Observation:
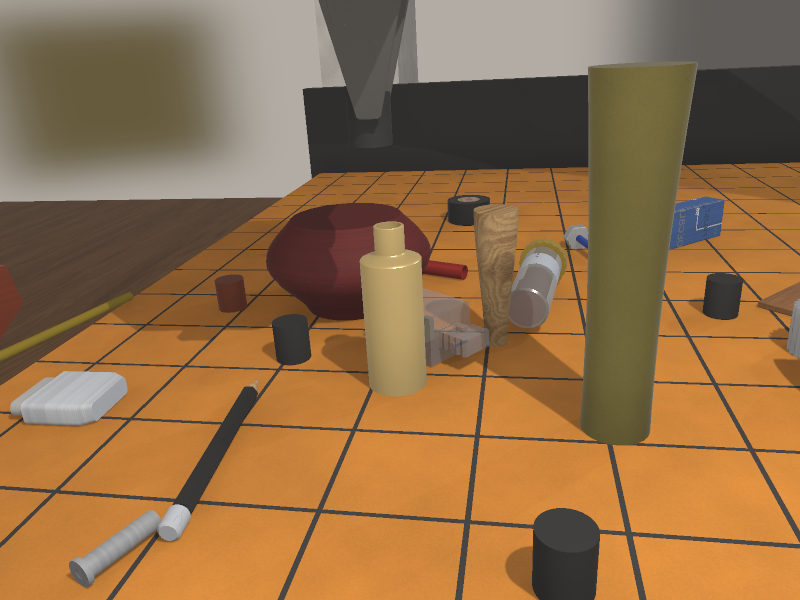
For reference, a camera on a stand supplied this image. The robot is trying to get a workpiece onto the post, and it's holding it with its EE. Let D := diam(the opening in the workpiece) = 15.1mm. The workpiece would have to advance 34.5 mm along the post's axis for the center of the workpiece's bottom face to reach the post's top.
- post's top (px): (388, 225)
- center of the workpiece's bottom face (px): (371, 145)
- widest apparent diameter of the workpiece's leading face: 43 px
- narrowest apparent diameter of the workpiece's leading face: 6 px
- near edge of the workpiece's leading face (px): (371, 148)
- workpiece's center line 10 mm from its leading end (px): (369, 121)
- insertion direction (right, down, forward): [0.05, 0.93, 0.36]
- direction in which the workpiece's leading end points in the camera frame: [0.05, 0.93, 0.36]
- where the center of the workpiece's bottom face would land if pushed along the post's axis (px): (376, 225)

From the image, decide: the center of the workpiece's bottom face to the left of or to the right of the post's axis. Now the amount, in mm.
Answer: left, 5.2 mm

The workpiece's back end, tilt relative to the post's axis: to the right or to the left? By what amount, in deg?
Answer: 0 deg
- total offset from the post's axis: 5.2 mm
